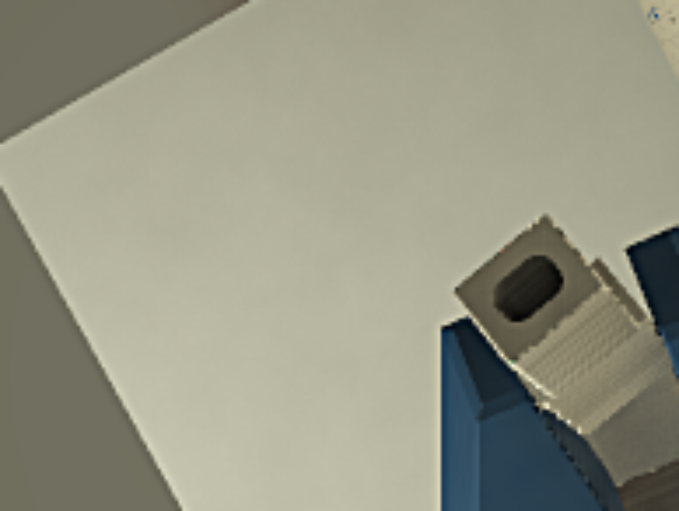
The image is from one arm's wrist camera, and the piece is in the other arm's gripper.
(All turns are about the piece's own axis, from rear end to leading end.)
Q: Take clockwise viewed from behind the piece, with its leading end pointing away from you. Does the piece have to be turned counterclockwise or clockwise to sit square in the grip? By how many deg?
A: Counterclockwise, 16 degrees
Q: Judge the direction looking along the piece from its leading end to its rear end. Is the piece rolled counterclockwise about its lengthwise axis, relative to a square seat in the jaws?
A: Yes
